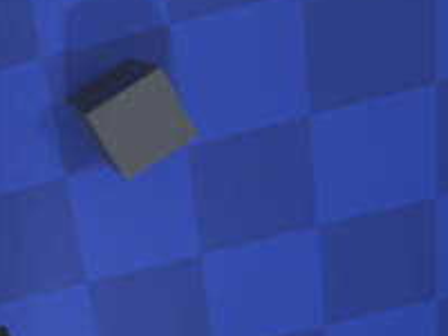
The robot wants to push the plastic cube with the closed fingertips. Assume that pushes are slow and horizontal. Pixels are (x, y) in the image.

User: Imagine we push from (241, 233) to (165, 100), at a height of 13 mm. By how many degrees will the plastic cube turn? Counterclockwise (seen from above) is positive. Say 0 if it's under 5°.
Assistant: 51
